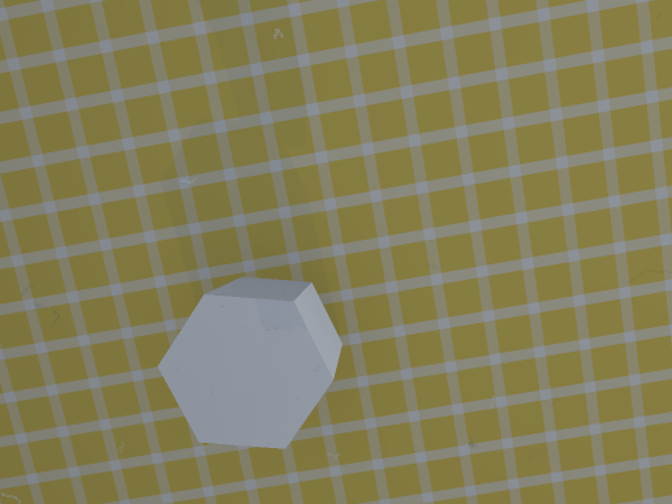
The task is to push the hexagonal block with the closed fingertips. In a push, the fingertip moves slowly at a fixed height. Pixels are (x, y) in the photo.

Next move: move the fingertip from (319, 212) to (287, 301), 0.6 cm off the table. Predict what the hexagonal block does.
It slides along with almost no turn.

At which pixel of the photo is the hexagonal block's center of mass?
(261, 353)

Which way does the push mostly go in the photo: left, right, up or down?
down
